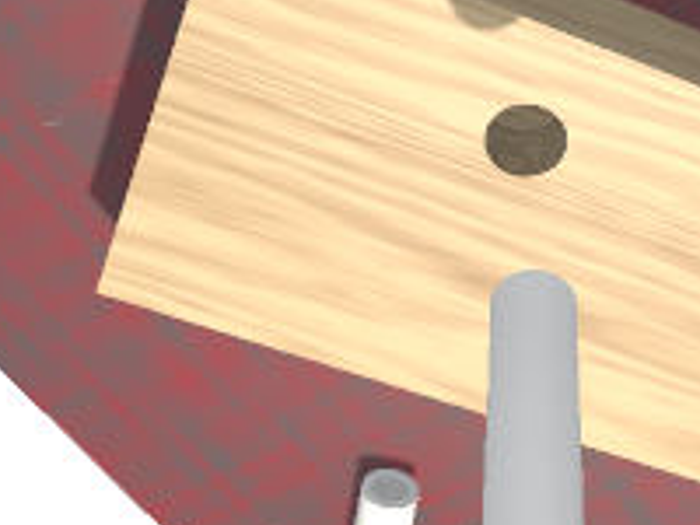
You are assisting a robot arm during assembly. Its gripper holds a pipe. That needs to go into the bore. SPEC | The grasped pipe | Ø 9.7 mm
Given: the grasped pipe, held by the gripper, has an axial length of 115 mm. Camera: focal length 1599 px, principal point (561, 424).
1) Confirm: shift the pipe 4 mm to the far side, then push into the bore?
Yes. It's already straight, so go ahead.
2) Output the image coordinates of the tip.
(533, 304)
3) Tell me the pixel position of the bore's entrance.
(525, 141)
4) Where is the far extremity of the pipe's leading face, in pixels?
(534, 338)
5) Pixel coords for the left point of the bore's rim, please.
(484, 141)
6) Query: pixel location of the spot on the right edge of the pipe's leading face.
(576, 304)
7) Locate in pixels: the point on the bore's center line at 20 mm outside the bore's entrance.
(527, 227)
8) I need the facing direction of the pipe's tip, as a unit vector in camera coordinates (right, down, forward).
[-0.01, -0.65, 0.76]
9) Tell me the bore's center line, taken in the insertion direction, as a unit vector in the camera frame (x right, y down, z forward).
[-0.03, -0.66, 0.75]
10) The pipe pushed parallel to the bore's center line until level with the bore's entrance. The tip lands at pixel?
(529, 117)
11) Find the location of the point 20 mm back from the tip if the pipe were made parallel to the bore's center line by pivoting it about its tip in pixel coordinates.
(536, 422)
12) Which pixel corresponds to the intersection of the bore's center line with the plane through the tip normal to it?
(529, 330)
